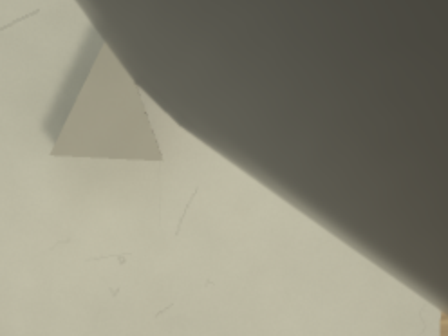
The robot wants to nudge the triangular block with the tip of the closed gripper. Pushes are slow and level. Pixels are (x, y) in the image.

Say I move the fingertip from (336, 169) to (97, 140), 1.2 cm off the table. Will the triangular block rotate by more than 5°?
Yes
